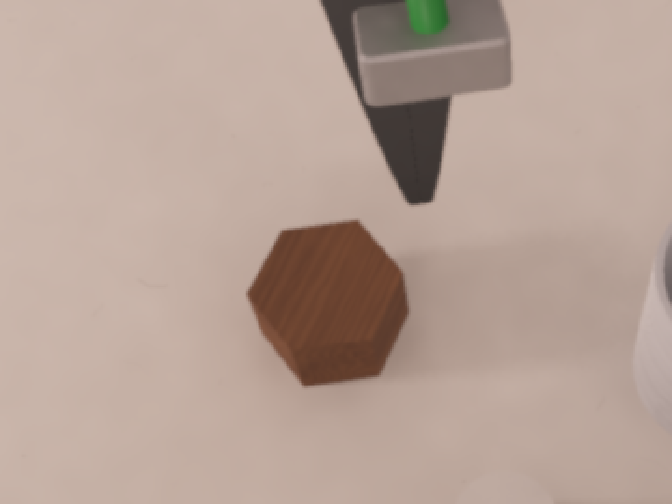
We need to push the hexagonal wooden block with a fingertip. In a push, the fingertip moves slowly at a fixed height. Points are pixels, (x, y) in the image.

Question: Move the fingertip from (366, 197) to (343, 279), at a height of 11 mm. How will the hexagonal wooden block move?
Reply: It slides along with almost no turn.
